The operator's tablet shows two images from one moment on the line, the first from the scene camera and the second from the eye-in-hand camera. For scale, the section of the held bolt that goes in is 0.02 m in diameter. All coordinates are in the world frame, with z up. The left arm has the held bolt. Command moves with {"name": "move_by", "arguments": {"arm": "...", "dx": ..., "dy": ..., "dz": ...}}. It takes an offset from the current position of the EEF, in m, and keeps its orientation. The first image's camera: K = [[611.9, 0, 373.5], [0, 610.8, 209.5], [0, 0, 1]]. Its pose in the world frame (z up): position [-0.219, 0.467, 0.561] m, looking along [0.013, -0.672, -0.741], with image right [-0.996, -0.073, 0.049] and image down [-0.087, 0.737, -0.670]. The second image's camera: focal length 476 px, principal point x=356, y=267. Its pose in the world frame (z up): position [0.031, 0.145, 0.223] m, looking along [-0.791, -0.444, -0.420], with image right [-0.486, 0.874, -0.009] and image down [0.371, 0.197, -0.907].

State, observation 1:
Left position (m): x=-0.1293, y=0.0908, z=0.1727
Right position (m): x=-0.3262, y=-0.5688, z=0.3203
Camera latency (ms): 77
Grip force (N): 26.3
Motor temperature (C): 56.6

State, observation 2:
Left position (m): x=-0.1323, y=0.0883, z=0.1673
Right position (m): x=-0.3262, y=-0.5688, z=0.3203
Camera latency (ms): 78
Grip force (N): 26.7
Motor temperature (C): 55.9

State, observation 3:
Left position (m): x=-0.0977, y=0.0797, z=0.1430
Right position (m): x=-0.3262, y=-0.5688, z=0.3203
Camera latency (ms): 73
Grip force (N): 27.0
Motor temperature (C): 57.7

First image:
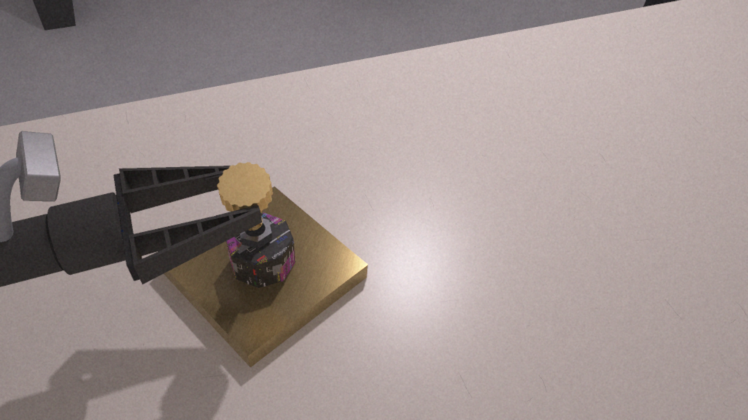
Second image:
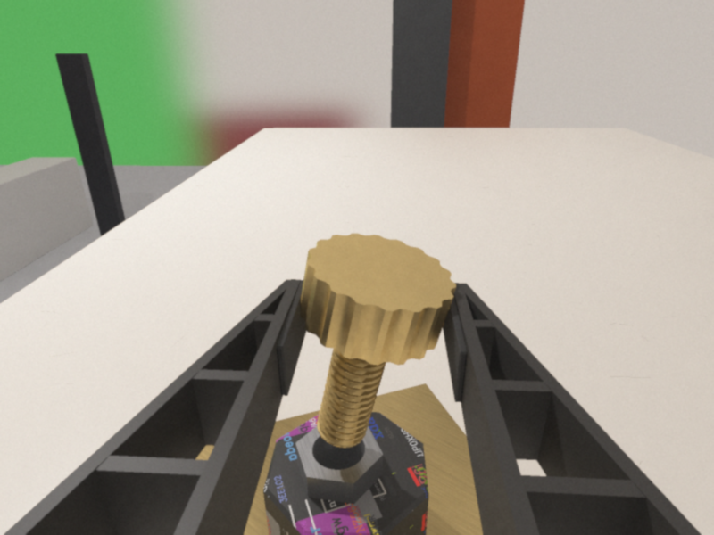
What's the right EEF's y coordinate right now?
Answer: -0.5688 m

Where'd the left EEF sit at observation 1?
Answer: x=-0.1293, y=0.0908, z=0.1727
